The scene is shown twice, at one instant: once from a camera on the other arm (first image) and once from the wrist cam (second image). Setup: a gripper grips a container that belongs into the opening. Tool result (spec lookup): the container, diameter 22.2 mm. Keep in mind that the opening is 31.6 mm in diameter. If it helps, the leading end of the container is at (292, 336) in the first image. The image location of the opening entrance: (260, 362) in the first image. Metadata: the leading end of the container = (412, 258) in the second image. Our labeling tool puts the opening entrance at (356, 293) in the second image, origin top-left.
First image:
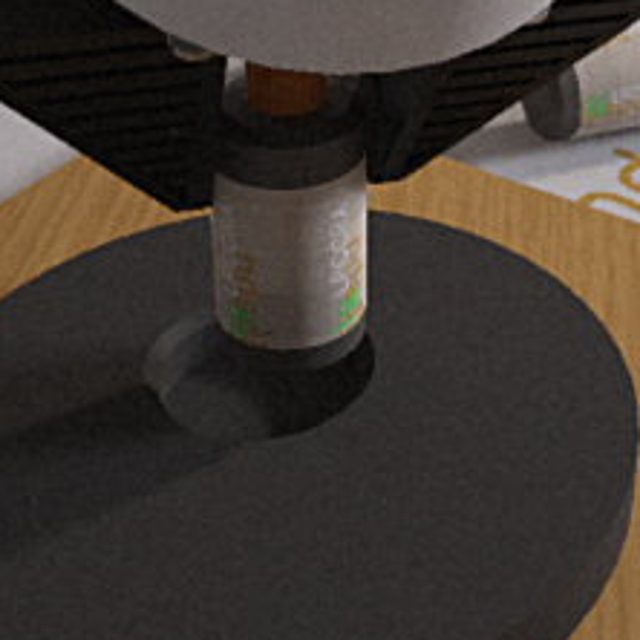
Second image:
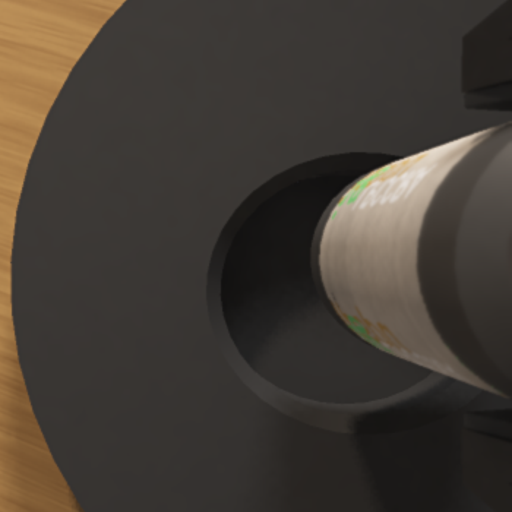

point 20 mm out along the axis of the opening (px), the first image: (255, 258)
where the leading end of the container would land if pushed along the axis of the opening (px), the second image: (391, 258)
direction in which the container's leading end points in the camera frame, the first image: [-0.08, 0.88, 0.46]
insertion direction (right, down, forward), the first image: [-0.07, 0.88, 0.46]
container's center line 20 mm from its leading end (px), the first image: (289, 228)

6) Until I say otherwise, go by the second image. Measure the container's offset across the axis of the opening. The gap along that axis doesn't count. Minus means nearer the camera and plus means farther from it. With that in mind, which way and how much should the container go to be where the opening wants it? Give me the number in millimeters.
-3.3 mm

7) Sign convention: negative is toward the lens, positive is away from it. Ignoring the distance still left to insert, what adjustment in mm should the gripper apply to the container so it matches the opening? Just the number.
-3.3
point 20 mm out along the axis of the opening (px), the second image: (418, 305)
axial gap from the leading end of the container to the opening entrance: 7.1 mm
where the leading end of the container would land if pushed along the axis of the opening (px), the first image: (293, 372)

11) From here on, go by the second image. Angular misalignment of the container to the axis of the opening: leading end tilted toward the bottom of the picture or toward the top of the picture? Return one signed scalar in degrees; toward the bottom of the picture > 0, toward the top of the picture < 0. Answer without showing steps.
1
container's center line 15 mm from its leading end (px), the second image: (473, 259)
